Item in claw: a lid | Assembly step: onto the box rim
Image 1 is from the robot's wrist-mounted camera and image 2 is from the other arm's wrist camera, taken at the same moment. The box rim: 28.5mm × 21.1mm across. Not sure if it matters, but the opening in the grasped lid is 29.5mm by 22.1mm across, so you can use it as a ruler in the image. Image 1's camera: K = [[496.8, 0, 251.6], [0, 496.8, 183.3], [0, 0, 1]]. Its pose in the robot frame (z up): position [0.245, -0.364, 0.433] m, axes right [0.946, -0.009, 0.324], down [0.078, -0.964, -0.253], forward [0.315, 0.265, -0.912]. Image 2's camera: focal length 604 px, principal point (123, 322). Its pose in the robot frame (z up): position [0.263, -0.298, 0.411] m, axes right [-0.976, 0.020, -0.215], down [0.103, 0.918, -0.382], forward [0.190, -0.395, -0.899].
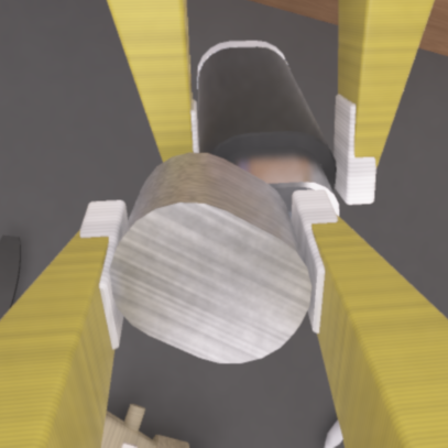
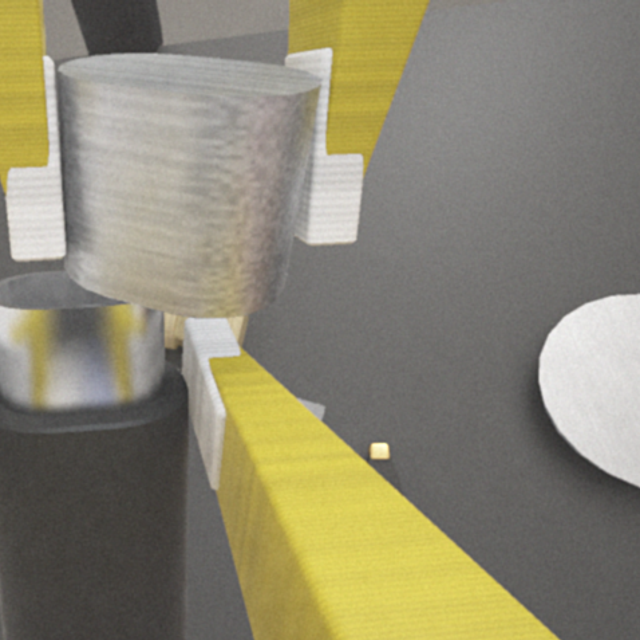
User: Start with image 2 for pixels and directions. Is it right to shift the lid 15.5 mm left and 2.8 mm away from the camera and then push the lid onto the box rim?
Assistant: Not yet. Swing the lid's back end 3° left and 11° away from the camera, pivoting on its leading end. Roll it 32° counterclockwise, as seen from its back end. Then make that move, and guide it straight on.
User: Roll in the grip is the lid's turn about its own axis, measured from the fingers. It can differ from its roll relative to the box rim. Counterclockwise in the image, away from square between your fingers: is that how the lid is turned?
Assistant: No
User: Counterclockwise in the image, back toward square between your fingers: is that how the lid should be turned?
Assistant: Yes
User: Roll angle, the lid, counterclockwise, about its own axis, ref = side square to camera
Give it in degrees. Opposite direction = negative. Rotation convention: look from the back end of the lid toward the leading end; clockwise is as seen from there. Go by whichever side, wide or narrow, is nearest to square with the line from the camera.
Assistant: -21
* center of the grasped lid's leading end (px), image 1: (213, 219)
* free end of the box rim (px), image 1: (279, 221)
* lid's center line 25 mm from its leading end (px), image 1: (212, 277)
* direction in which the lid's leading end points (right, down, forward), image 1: [-0.06, -0.34, 0.94]
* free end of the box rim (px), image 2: (75, 287)
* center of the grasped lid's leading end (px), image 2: (173, 268)
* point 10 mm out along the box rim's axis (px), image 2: (72, 225)
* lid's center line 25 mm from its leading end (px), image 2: (185, 100)
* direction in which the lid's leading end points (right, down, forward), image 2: [-0.02, 0.85, 0.52]
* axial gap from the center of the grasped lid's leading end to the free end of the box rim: 3.4 mm
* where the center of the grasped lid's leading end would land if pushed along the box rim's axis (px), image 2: (173, 289)
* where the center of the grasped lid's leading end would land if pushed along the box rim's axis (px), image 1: (213, 210)
